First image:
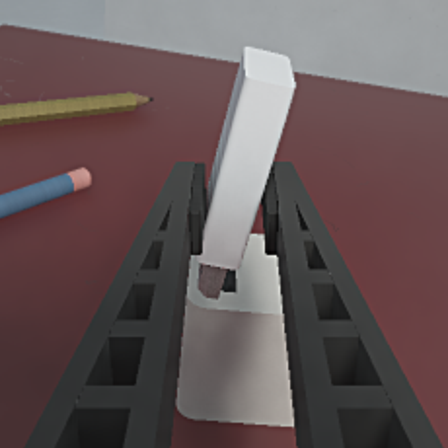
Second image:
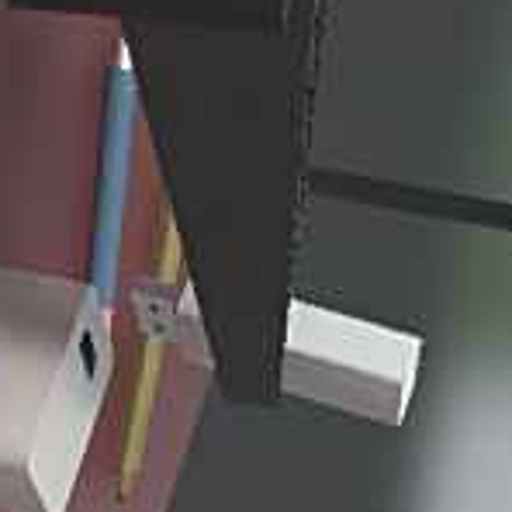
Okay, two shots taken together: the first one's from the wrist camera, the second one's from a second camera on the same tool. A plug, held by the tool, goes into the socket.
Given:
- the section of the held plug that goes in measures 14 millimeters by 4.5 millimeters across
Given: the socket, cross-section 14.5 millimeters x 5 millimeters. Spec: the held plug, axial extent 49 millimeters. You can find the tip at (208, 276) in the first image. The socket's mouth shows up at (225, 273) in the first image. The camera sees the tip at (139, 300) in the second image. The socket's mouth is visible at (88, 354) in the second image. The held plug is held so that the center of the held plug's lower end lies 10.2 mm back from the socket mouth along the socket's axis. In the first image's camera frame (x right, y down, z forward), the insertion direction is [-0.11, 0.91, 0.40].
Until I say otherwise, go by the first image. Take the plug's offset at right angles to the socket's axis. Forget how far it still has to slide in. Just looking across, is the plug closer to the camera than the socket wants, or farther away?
closer
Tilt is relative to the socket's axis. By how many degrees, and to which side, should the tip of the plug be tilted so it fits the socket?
8° to the right
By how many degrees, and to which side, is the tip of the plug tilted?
8° to the left
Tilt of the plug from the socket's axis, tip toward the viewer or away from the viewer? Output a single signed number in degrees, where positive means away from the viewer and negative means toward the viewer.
+2
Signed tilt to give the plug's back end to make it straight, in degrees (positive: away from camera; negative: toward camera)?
+2°
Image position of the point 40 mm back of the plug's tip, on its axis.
(256, 109)
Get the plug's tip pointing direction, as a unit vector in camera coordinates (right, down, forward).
[-0.24, 0.87, 0.43]
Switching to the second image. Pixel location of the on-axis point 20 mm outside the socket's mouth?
(193, 376)
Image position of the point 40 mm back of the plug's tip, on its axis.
(358, 368)
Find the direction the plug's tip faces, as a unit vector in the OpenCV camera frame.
[-0.94, -0.29, 0.20]
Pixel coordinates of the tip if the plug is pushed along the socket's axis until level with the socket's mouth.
(84, 289)
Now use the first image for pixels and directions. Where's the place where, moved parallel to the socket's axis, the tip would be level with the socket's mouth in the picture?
(204, 314)
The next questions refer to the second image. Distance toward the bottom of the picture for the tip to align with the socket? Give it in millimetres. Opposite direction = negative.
+11.3
